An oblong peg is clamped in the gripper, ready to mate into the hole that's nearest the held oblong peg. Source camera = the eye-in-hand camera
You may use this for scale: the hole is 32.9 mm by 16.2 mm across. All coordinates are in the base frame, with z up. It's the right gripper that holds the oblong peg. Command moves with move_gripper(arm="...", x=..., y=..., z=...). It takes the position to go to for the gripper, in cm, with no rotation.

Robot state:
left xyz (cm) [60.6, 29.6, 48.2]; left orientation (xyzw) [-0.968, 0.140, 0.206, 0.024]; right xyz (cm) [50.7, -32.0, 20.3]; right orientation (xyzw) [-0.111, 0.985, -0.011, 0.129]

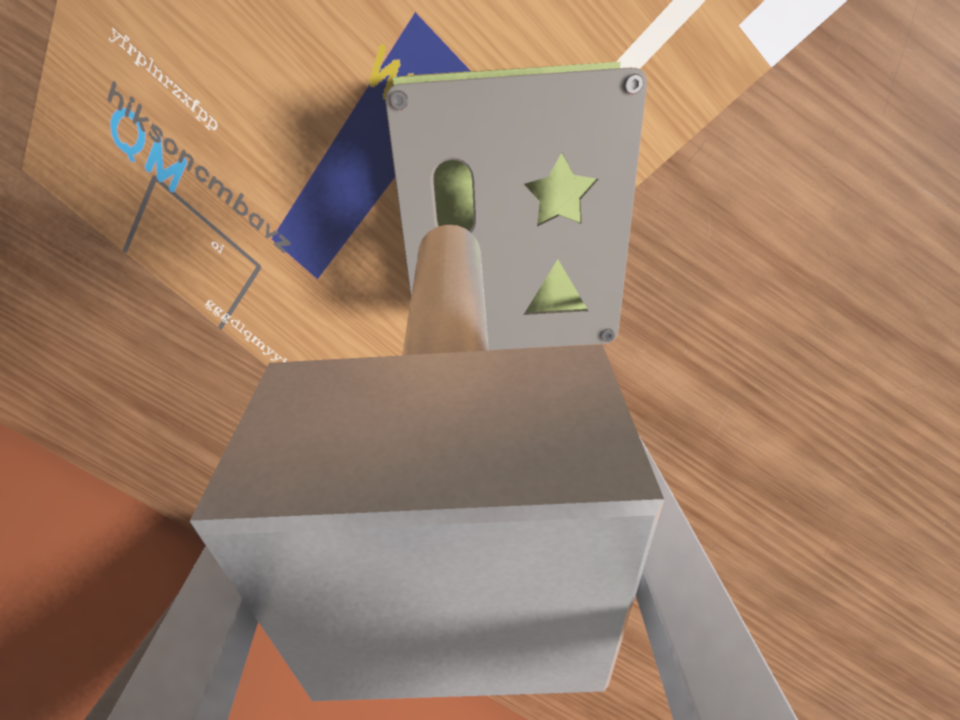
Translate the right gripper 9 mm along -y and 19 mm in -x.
move_gripper(arm="right", x=48.8, y=-32.9, z=20.3)

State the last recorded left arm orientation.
[-0.968, 0.140, 0.206, 0.024]
